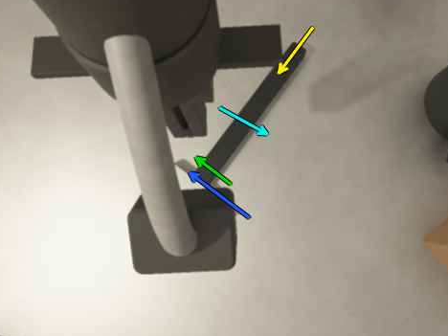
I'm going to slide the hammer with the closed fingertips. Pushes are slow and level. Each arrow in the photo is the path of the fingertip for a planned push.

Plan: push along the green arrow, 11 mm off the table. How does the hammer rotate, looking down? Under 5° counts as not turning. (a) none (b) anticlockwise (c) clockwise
b
